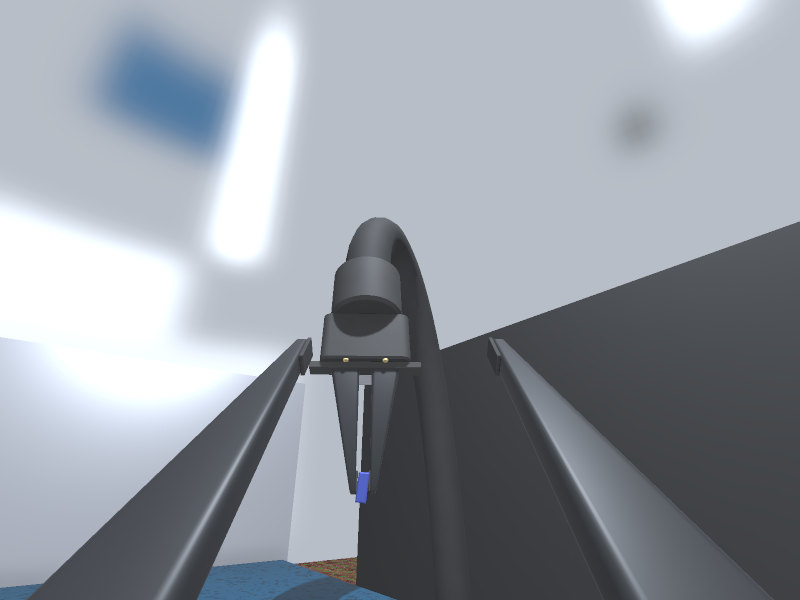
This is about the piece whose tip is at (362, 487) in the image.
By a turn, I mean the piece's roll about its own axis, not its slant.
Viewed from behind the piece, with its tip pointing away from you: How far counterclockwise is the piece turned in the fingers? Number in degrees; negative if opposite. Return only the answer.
6

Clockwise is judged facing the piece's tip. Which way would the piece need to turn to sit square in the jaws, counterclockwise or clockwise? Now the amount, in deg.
Counterclockwise, 6 degrees

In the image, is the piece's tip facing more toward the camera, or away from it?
Toward

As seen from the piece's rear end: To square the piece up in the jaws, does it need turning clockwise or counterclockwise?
Clockwise

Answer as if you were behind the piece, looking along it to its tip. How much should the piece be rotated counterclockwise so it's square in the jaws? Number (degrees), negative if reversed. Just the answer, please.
-6
